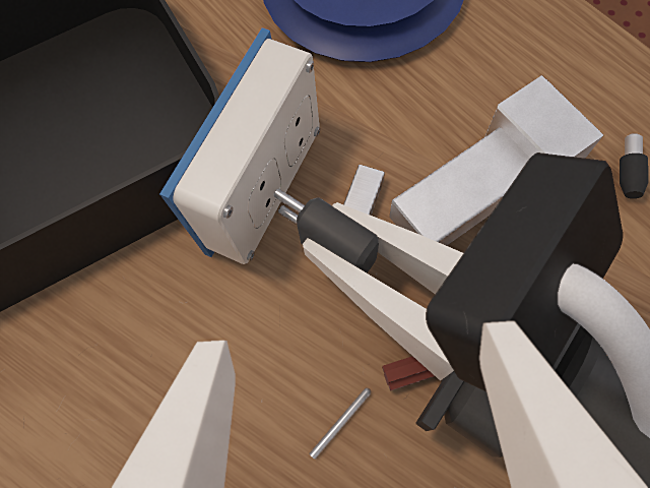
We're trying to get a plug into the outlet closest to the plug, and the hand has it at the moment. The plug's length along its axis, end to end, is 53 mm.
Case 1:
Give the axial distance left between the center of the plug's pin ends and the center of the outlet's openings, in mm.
7 mm

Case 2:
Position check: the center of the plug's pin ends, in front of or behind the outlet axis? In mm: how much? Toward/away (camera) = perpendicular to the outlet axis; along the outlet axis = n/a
Behind, 1 mm

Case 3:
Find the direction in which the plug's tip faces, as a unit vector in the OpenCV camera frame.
[-0.81, -0.54, 0.23]

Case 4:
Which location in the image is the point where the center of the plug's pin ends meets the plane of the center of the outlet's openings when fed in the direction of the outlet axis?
[265, 195]

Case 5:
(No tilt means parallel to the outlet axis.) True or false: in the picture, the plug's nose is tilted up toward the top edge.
True

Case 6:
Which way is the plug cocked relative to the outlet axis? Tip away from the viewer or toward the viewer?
Away

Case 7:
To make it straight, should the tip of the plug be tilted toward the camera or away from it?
The tip should be tilted 3.3° toward the camera.

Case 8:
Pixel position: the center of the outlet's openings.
[265, 194]

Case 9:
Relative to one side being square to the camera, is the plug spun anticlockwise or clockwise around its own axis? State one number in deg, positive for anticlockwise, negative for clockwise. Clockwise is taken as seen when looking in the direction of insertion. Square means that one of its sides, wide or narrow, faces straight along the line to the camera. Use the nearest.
-16.4

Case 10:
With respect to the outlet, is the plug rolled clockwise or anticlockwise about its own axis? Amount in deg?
Clockwise, 0.1°

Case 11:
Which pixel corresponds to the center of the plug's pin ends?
[278, 200]

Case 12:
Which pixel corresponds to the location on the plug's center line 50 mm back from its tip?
[365, 258]
